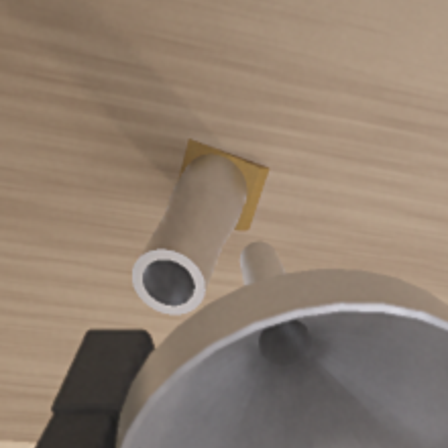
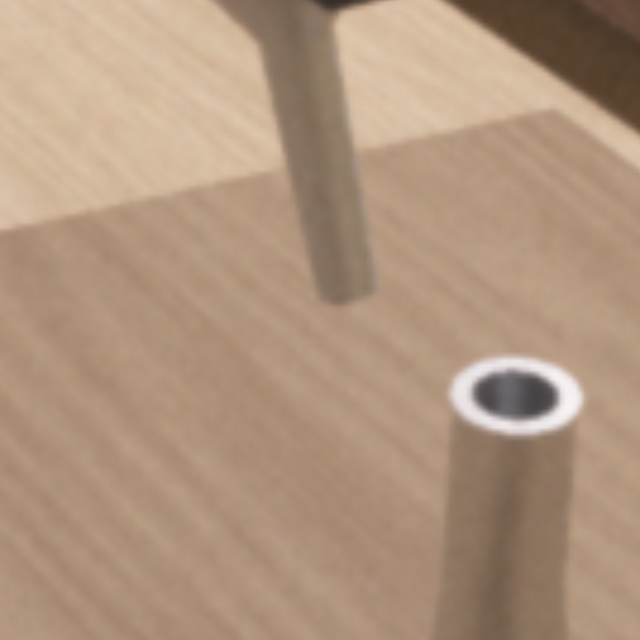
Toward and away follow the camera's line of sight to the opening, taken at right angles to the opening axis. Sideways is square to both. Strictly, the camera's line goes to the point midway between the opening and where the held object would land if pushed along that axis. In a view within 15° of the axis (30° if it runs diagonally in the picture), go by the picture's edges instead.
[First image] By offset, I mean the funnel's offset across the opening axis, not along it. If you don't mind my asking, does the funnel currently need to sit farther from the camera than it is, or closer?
farther
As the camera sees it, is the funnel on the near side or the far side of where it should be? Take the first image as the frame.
the near side
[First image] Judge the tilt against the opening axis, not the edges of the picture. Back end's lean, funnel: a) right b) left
a
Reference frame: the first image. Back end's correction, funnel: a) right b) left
b
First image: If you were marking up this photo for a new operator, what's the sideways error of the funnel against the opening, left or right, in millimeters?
Right, 18.3 mm
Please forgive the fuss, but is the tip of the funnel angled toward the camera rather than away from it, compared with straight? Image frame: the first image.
No
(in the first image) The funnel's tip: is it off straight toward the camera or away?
Away, by 10°.
